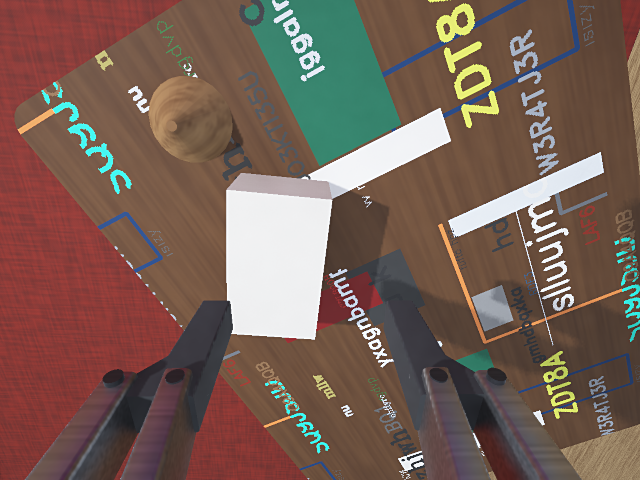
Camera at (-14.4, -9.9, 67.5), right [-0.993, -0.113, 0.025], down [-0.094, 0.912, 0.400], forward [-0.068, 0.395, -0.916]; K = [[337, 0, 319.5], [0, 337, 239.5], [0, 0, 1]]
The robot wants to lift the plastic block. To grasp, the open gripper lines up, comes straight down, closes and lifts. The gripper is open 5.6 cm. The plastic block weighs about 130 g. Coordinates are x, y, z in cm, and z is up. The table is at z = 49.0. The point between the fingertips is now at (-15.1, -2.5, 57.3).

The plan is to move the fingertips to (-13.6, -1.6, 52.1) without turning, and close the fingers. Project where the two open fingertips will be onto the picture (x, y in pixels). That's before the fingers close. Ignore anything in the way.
(222, 265) and (331, 265)

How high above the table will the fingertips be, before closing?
3.1 cm

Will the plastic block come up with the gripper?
Yes.
